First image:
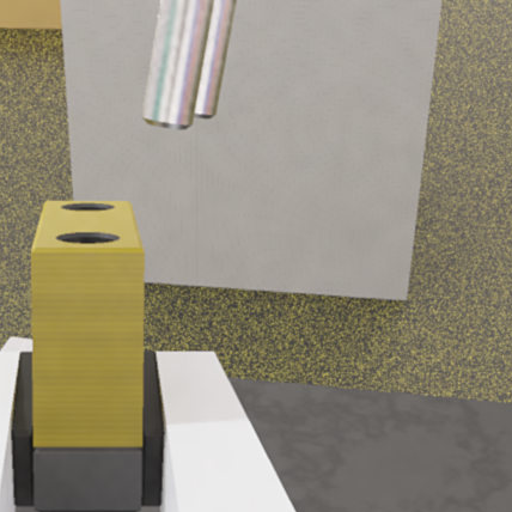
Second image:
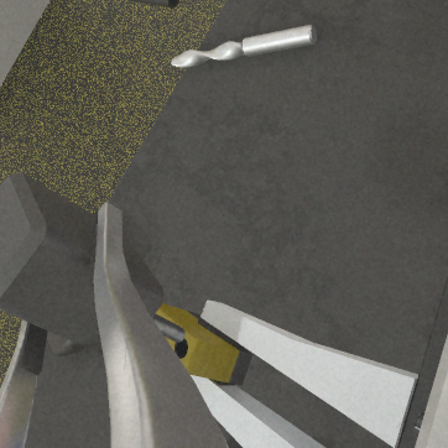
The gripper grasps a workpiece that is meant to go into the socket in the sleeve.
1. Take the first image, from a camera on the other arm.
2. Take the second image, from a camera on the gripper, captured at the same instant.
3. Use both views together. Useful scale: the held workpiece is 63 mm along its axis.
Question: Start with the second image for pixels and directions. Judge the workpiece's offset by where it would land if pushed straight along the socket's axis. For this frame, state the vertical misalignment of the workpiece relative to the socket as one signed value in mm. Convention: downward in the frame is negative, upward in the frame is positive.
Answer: +6 mm

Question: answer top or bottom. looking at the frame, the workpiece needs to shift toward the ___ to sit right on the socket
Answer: bottom

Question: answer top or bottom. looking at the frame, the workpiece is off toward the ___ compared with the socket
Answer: top

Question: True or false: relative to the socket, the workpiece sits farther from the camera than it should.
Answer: False

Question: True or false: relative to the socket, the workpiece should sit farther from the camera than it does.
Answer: True

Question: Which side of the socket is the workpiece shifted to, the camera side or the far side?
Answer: The camera side, 12 mm.

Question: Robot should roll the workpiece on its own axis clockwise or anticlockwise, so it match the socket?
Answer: anticlockwise

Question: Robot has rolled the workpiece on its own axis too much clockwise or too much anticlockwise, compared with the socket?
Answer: clockwise

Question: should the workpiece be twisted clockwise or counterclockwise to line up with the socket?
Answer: counterclockwise

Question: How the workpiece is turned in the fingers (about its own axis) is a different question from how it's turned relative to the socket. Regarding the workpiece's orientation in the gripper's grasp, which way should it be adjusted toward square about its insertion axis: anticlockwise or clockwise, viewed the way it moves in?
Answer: Clockwise

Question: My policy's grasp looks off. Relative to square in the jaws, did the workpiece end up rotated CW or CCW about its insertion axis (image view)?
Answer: CCW

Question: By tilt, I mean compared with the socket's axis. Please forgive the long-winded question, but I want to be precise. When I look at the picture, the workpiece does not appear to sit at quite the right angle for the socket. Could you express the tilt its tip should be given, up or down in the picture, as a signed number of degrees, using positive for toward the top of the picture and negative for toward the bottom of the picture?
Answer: +8.0°

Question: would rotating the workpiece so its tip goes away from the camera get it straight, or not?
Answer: no
